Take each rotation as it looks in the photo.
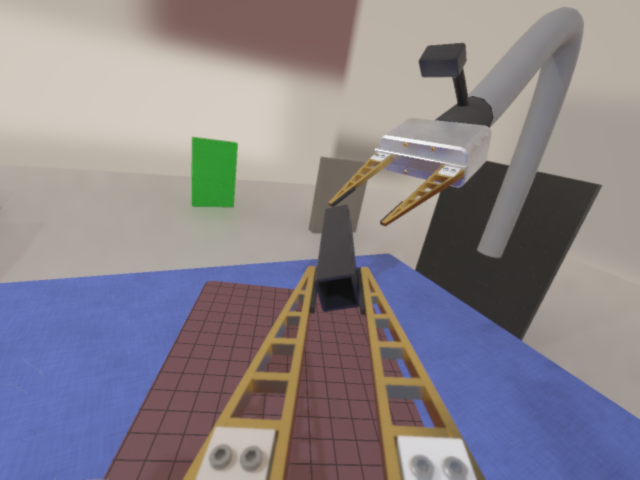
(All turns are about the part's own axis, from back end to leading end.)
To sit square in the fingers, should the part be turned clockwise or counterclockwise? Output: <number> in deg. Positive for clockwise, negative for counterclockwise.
+12.2

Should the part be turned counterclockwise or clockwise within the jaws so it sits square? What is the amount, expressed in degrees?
12.2° clockwise

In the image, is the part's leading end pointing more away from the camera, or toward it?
away
